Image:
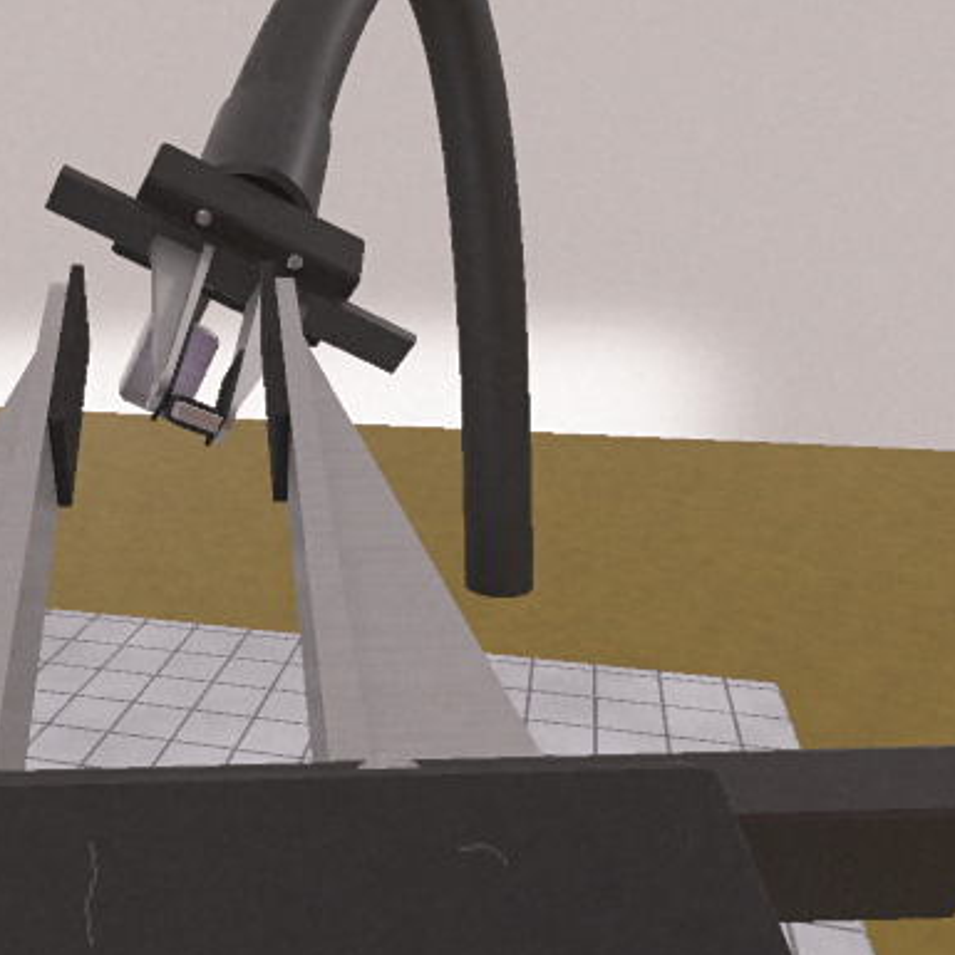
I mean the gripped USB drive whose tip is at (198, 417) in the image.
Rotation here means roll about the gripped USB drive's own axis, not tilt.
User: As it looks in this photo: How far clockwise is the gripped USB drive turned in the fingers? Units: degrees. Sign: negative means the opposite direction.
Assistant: -4.4
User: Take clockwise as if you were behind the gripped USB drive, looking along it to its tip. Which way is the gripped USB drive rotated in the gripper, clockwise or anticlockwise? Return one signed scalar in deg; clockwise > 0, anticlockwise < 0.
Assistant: 4.4
